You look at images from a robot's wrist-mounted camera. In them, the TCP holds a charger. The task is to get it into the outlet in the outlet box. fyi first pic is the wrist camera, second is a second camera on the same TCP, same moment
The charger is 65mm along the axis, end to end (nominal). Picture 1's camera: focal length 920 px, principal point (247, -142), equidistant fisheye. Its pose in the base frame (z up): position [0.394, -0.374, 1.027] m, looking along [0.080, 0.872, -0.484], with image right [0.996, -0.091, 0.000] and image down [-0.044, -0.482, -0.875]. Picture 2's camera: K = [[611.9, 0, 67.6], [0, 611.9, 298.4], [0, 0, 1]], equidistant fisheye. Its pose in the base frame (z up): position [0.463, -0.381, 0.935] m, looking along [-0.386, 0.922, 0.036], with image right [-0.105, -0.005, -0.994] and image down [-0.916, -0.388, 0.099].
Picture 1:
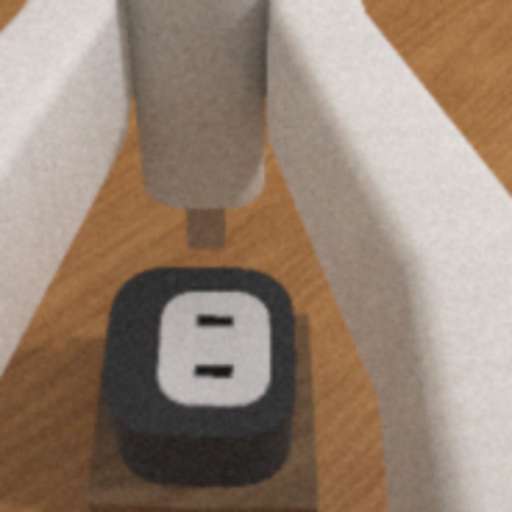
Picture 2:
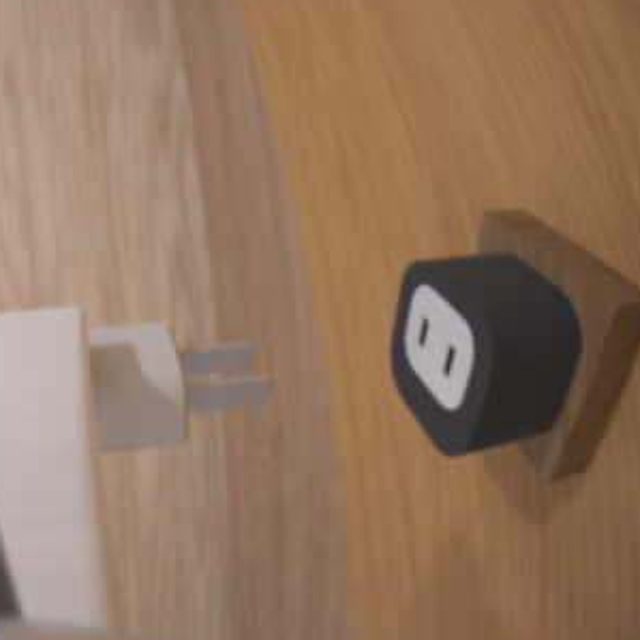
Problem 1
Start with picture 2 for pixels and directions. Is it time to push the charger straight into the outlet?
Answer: Yes. It's lined up and straight, so guide it straight in.
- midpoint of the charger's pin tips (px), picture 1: (208, 218)
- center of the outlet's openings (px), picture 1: (214, 345)
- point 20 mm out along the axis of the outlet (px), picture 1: (211, 294)
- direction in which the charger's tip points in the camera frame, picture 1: [0.00, 0.87, 0.48]
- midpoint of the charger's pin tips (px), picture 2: (261, 371)
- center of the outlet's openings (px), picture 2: (436, 346)
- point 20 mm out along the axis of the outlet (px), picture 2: (362, 357)
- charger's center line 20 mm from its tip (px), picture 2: (169, 382)
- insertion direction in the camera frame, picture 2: [0.99, -0.10, -0.04]
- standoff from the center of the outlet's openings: 44.6 mm
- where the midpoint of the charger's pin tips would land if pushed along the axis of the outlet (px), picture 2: (436, 346)
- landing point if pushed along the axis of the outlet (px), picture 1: (214, 347)
